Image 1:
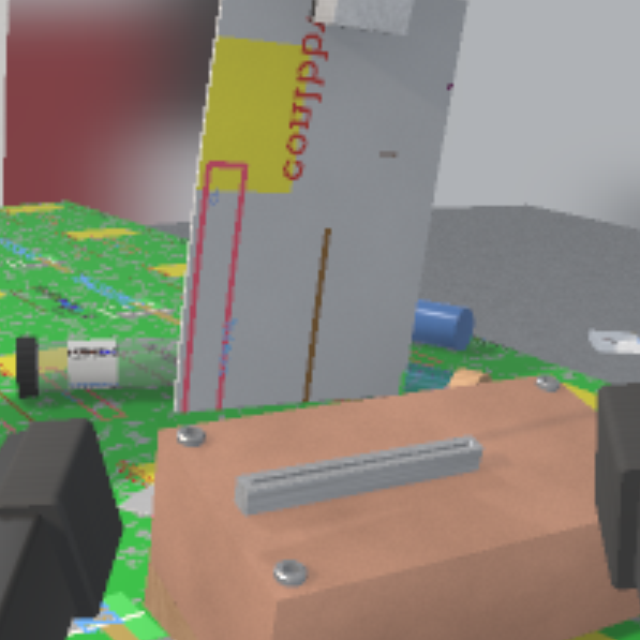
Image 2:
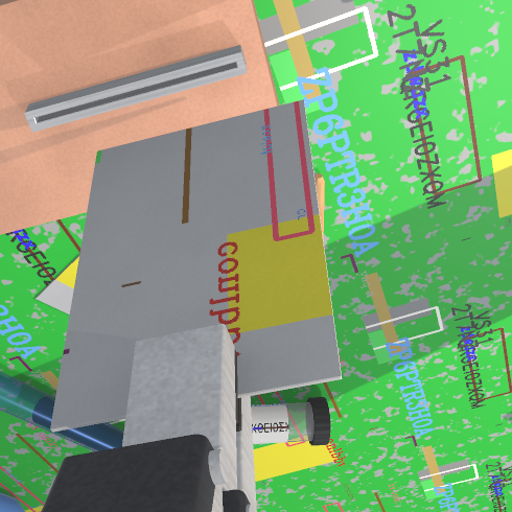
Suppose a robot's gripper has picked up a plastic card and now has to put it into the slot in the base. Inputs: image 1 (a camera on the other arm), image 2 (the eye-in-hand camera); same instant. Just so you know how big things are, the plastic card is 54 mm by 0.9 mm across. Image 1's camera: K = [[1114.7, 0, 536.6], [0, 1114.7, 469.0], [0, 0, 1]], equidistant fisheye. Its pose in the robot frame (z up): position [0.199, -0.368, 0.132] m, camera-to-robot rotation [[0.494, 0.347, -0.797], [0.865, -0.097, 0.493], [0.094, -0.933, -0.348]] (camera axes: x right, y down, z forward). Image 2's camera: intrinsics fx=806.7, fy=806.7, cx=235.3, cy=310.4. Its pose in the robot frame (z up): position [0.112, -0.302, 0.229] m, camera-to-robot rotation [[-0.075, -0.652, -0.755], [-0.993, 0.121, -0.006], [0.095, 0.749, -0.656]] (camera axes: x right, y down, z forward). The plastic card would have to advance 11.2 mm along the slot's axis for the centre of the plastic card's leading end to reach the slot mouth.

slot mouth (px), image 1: [367, 461]
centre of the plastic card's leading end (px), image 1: [294, 403]
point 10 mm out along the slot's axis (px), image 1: [375, 421]
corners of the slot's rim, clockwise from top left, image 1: [253, 479], [465, 441], [468, 445], [256, 483]
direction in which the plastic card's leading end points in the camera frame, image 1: [-0.18, 0.92, 0.34]
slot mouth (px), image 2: [134, 93]
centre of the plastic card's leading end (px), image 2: [198, 126]
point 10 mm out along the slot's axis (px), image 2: [131, 107]
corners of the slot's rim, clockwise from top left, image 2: [37, 117], [232, 63], [233, 68], [39, 122]
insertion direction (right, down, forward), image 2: [-0.03, -0.57, 0.82]
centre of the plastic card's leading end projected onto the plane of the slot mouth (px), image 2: [198, 110]
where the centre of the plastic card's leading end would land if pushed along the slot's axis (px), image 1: [287, 448]

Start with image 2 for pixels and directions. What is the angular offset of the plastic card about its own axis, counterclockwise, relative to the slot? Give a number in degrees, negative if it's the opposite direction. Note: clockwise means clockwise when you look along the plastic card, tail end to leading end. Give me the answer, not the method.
1

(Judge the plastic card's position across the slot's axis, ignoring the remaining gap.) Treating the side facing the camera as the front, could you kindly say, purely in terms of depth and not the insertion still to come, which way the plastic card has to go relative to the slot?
Toward the front

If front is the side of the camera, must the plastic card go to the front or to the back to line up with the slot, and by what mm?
To the front, 2.3 mm.

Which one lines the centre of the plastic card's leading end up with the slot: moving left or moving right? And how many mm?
left, 16.9 mm

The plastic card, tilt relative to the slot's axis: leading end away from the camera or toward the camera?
toward

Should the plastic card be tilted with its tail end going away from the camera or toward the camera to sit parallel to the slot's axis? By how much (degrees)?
toward, 12 degrees
